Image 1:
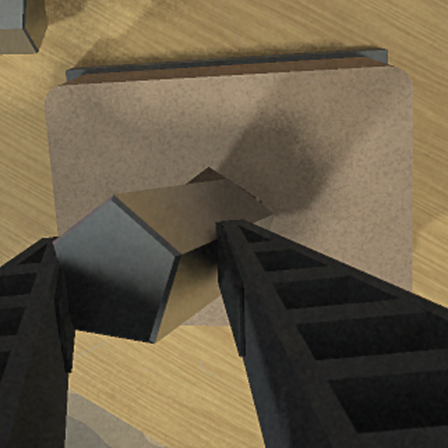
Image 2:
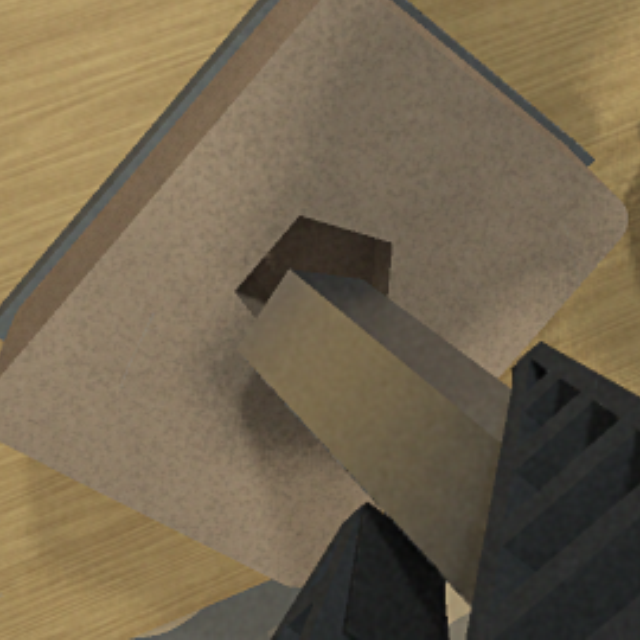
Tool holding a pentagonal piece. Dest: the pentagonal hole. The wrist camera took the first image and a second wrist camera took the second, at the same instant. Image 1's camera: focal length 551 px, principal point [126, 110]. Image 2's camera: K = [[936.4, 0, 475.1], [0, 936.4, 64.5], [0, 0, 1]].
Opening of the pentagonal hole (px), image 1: [211, 217]
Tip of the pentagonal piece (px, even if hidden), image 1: [229, 225]
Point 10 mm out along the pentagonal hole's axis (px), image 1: [210, 229]
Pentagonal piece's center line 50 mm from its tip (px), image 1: [163, 252]
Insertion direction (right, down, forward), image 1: [0.18, -0.18, 0.97]
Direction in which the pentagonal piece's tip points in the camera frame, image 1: [0.46, 0.07, 0.89]
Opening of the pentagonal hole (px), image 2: [321, 289]
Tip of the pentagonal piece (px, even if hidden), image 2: [305, 330]
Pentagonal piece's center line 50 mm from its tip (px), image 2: [457, 468]
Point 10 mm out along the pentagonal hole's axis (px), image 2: [326, 315]
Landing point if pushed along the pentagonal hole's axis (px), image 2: [302, 311]
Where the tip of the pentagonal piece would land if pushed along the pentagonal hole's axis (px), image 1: [229, 217]
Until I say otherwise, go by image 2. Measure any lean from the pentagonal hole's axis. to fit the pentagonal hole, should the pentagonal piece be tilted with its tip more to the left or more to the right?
right
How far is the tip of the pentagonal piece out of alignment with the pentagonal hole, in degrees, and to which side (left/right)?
21.9 degrees, left
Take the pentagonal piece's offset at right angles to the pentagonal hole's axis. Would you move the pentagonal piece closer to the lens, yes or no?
Yes
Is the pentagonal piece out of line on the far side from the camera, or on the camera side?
On the far side from the camera, 3.8 mm.
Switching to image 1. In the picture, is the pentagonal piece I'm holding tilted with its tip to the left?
No
